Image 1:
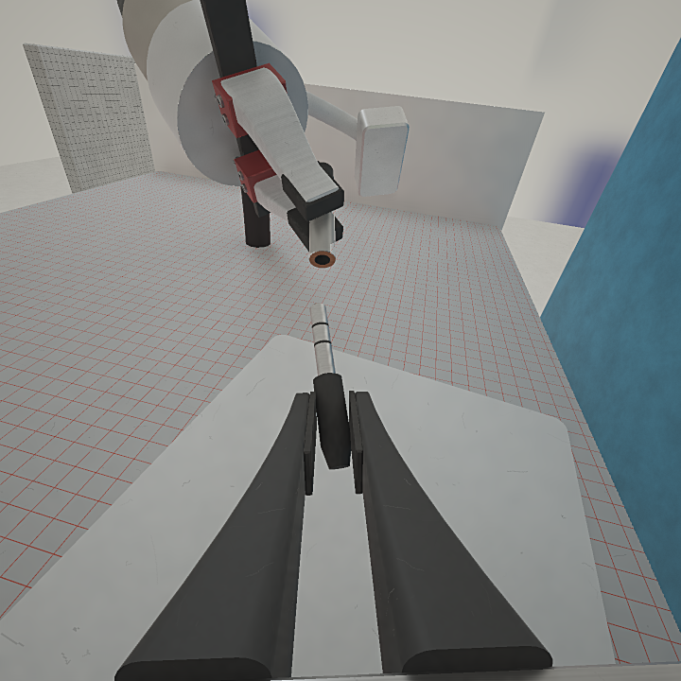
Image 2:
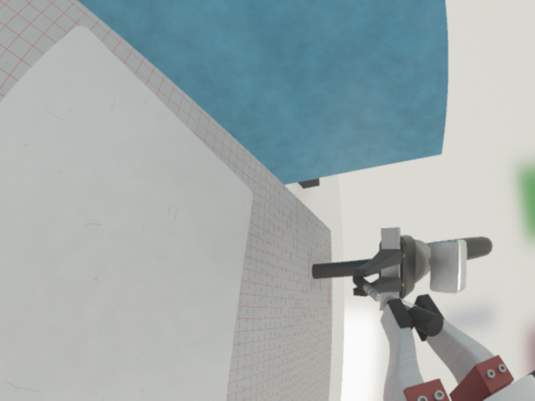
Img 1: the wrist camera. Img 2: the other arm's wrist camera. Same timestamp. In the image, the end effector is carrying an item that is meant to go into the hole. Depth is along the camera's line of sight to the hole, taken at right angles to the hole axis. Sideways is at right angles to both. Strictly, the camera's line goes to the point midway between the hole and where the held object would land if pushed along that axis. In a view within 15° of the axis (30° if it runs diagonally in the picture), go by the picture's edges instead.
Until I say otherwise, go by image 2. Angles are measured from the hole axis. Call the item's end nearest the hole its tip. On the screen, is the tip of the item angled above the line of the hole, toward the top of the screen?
No
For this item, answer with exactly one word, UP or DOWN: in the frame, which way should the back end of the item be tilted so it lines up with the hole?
DOWN
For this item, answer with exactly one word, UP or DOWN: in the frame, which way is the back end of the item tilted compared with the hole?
UP
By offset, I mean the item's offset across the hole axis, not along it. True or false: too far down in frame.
True
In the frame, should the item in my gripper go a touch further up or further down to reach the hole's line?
up
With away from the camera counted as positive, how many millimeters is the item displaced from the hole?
2 mm
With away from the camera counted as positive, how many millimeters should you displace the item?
-2 mm
